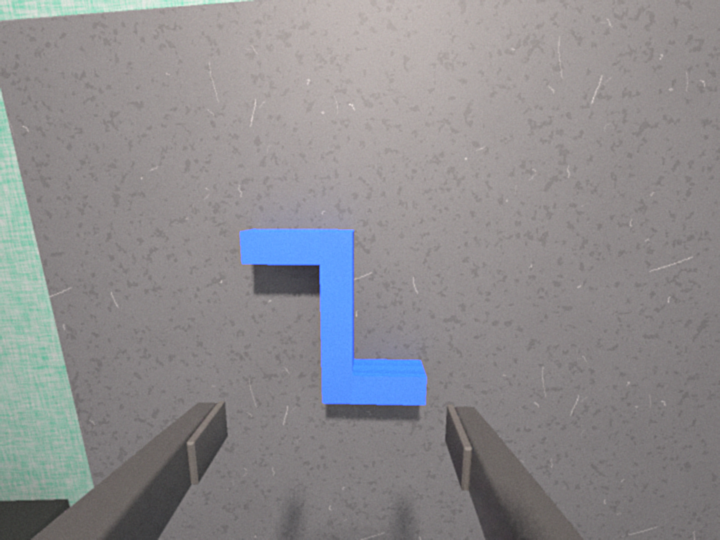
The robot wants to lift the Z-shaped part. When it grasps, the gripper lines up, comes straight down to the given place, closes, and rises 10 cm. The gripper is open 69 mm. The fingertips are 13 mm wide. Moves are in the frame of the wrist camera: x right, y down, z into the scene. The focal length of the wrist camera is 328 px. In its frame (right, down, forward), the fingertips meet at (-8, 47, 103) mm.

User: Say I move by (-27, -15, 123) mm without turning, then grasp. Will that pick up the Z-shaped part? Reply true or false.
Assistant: true
